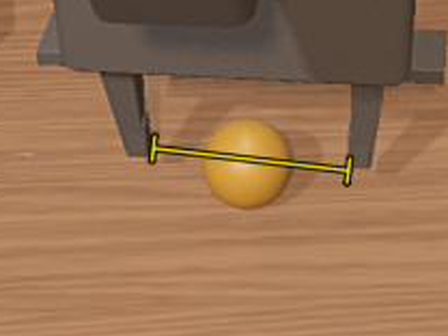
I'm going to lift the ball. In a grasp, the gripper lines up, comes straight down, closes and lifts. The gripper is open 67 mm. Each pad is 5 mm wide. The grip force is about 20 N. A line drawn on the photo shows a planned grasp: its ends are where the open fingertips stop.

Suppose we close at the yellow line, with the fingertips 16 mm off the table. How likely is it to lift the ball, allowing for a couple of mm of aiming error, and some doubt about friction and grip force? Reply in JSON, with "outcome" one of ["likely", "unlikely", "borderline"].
{"outcome": "likely"}
